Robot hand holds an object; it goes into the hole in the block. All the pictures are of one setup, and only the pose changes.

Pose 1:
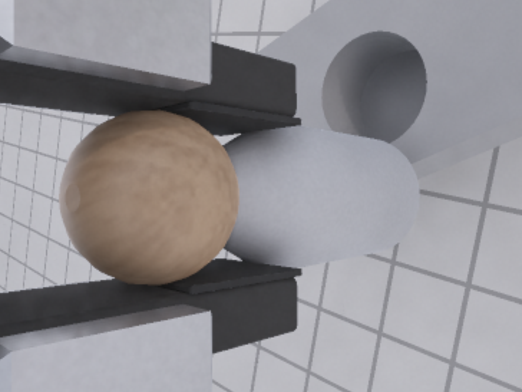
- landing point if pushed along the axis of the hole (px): (371, 195)

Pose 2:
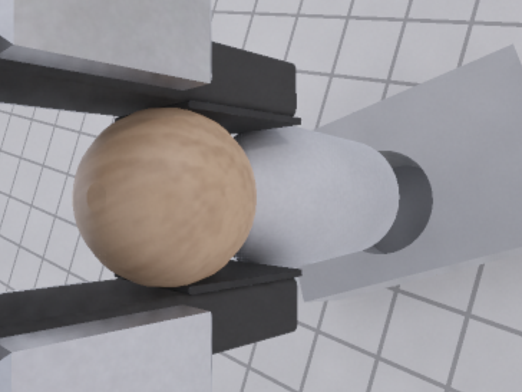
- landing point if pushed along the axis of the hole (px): (370, 206)

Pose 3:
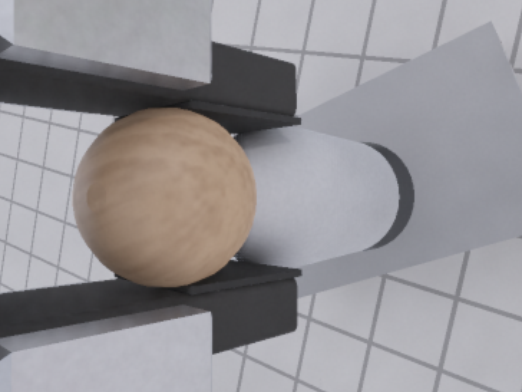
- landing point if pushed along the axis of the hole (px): (359, 196)

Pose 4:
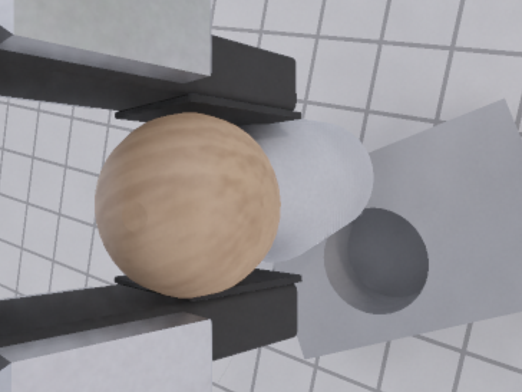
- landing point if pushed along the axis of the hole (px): (337, 176)

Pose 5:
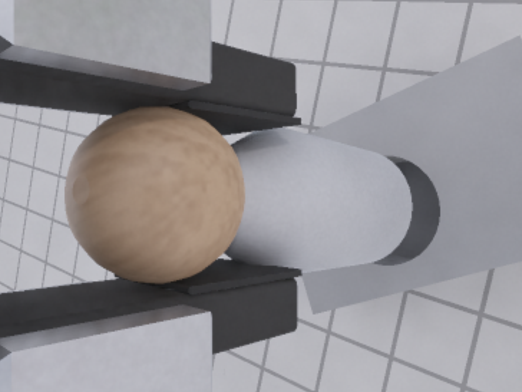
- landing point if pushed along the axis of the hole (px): (375, 206)

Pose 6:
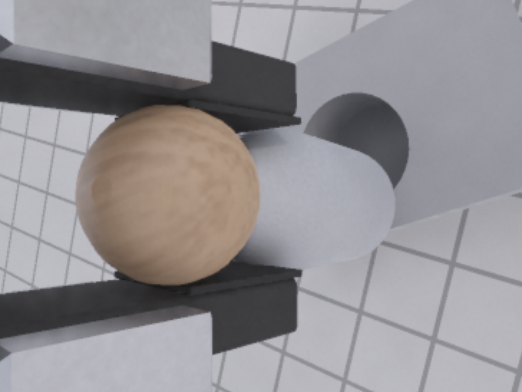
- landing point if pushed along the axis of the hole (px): (342, 204)

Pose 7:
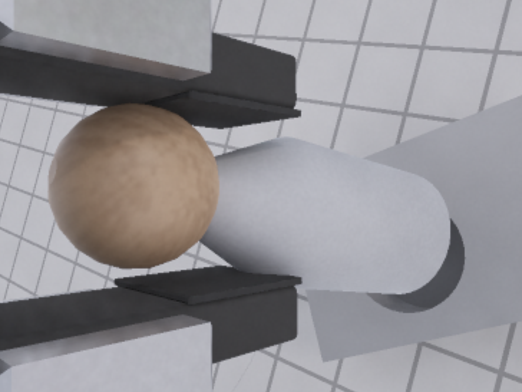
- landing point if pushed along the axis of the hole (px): (412, 236)

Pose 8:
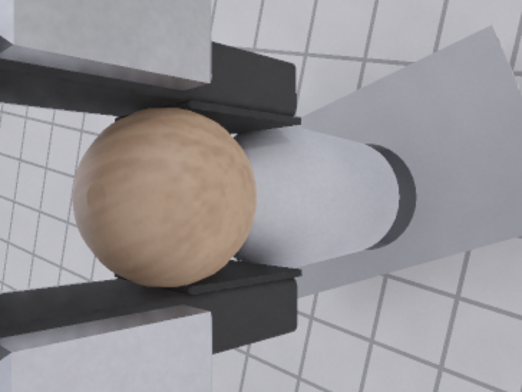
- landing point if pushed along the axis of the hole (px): (362, 196)
